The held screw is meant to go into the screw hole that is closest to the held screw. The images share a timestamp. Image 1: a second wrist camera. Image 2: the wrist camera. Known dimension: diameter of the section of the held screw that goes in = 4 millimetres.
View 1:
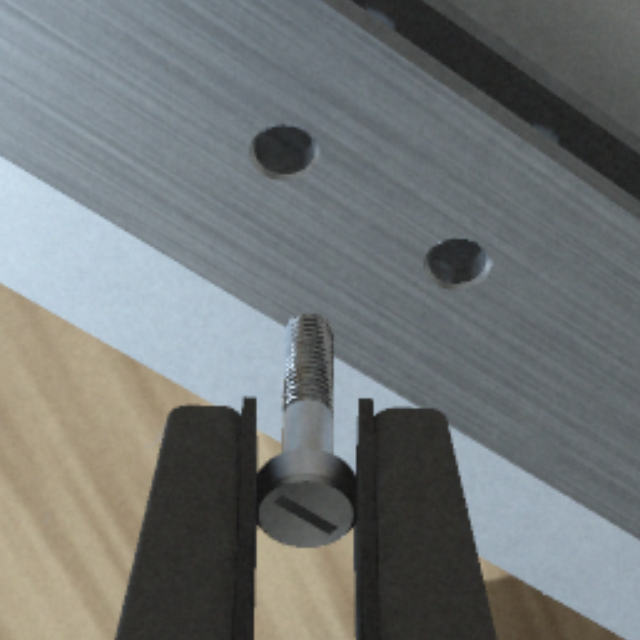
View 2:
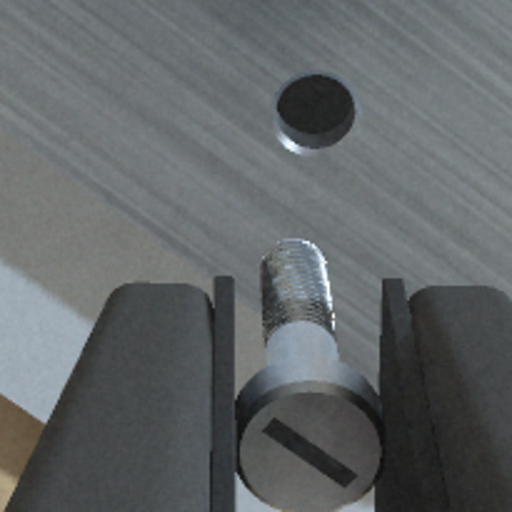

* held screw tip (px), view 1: (309, 330)
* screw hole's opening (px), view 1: (284, 152)
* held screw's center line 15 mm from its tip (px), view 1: (307, 461)
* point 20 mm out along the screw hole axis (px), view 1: (281, 296)
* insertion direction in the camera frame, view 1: [-0.01, -0.61, 0.79]
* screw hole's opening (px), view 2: (315, 114)
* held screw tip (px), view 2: (293, 267)
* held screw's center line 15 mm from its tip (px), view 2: (305, 396)
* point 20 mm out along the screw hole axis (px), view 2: (329, 227)
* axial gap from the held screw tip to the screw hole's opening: 24.8 mm
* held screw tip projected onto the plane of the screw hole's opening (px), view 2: (282, 120)
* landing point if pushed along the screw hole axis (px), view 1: (310, 148)
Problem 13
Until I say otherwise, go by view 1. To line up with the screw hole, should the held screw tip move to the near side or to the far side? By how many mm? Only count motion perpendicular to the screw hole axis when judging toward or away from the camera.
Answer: 0.5 mm to the far side
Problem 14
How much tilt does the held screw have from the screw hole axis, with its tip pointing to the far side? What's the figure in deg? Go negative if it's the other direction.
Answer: 1
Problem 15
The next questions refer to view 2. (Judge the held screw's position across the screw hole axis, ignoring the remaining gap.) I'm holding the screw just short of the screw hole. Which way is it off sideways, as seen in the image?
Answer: Left.
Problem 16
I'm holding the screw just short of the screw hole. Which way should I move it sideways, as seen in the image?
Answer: Right.
